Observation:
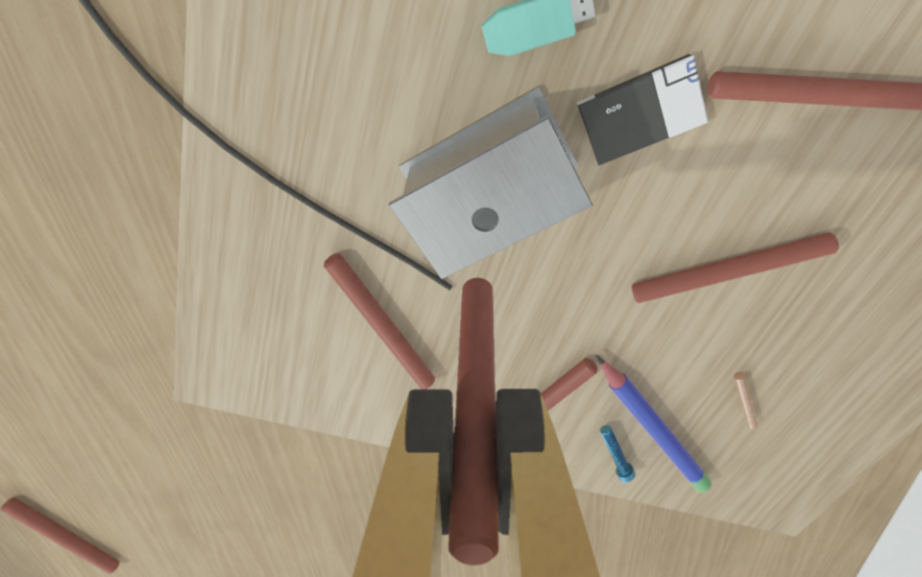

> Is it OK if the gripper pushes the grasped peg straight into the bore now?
No. Shift the grasped peg 3 mm right and 2 mm toward the camera. Then guide it straight in.
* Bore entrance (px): (485, 219)
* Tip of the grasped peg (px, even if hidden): (477, 288)
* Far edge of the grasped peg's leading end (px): (477, 298)
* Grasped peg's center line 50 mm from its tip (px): (475, 430)
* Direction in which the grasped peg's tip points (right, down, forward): [0.03, -0.58, 0.82]
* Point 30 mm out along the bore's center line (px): (486, 270)
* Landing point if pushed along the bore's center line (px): (477, 226)
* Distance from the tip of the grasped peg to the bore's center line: 4 mm
